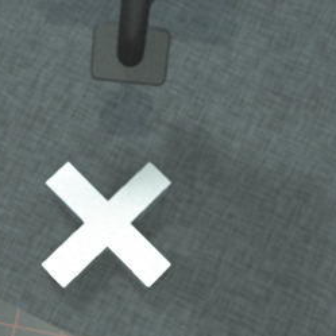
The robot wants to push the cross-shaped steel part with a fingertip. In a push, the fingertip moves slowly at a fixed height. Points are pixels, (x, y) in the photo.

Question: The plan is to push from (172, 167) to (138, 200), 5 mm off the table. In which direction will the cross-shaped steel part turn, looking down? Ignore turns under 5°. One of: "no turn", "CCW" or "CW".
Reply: no turn
